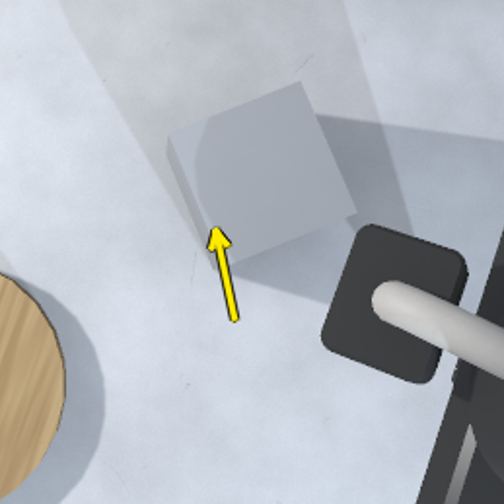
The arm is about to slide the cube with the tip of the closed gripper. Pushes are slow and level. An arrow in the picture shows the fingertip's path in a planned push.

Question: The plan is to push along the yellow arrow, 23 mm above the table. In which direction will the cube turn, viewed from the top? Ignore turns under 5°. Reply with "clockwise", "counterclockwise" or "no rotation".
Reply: clockwise
